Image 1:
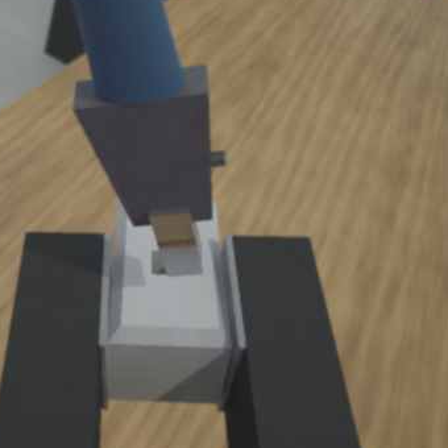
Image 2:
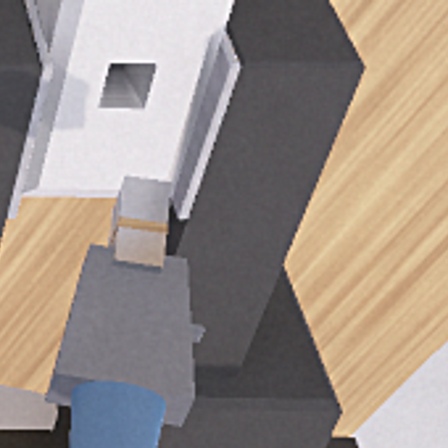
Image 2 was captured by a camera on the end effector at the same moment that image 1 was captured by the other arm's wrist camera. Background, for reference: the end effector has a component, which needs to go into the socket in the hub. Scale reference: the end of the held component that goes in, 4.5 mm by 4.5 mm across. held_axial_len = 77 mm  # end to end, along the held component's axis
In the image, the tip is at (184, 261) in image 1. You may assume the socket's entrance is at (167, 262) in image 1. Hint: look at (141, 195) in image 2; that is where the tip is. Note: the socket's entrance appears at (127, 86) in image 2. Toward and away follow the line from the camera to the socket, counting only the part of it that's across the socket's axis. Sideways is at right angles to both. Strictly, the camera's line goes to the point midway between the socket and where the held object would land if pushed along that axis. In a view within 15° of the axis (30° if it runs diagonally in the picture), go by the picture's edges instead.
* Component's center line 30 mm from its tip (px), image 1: (141, 93)
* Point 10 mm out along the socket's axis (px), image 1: (172, 213)
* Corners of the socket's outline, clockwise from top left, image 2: (109, 63), (157, 63), (144, 108), (97, 108)
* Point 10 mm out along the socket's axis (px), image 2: (148, 125)
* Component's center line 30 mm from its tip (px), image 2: (118, 393)
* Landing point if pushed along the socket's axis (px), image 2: (123, 157)
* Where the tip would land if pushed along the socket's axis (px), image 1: (179, 305)
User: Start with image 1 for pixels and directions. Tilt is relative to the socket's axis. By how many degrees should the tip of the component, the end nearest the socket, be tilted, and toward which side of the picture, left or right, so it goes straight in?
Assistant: 11° to the left
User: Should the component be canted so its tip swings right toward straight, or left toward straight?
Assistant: Left
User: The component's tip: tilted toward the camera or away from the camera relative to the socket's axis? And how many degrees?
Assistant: Away, 13 degrees
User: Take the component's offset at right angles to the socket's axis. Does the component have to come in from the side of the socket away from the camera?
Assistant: No
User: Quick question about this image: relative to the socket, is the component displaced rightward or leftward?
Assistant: It's displaced rightward.
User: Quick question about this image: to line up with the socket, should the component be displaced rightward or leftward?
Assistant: It should be displaced leftward.
